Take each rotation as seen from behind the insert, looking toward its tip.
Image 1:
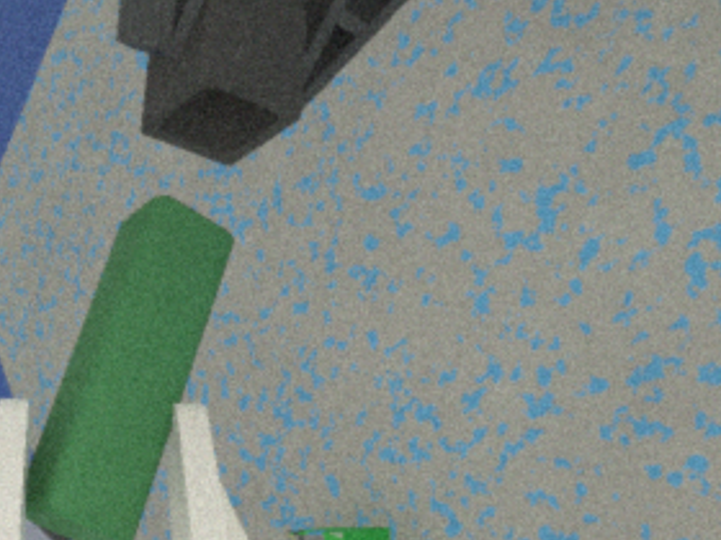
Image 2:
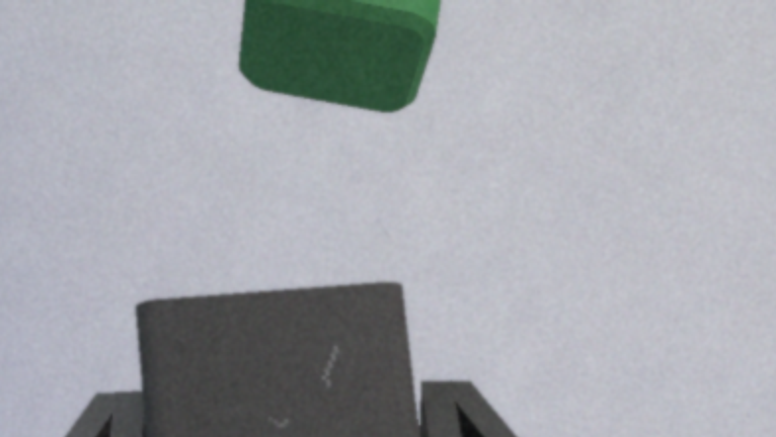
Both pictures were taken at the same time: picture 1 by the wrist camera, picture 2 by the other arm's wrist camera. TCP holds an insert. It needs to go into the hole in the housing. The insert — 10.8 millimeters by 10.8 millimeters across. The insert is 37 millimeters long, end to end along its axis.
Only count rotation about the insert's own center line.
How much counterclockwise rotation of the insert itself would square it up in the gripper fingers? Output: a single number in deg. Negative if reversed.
23.9
